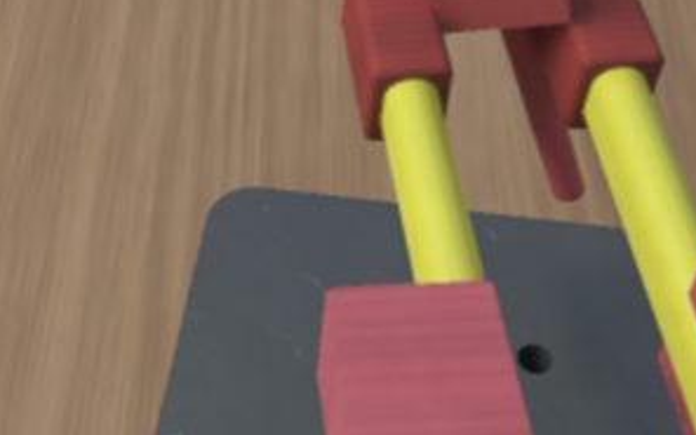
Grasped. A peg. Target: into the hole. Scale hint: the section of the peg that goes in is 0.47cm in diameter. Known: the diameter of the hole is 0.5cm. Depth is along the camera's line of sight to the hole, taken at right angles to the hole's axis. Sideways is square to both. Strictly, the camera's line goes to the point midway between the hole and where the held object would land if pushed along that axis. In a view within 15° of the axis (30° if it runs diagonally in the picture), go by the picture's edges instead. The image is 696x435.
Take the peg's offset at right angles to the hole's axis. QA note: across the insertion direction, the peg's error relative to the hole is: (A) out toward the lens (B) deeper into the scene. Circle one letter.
B

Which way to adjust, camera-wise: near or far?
Near.

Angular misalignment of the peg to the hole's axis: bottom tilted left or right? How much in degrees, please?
Right, 14.4 degrees

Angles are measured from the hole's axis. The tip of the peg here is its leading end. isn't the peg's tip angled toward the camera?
no

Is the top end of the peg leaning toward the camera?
Yes

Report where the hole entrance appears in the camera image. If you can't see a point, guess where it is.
(534, 359)

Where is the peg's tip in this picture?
(568, 188)

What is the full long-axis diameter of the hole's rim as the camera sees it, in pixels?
37 px

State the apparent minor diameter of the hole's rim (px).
29 px

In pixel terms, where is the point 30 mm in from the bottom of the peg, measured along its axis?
(526, 53)

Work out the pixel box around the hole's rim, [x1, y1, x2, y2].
[516, 343, 552, 374]

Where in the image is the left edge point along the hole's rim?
(517, 354)

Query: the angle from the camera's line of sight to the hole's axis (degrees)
31.9 degrees

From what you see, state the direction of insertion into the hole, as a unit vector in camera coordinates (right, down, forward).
[0.13, 0.74, 0.66]

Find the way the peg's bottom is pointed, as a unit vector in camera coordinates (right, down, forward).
[0.38, 0.69, 0.62]

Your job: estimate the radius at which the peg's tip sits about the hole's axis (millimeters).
13.8 mm
